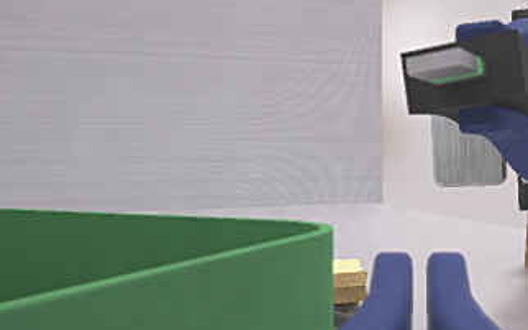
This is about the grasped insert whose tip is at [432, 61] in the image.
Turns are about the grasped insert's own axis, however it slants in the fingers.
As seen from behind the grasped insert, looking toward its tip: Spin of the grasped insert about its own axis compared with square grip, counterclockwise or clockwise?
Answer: clockwise
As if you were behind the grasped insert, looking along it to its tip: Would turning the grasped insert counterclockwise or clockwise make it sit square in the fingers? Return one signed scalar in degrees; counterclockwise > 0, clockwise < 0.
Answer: 6
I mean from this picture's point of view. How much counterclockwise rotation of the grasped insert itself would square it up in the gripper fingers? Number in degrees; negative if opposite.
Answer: -6
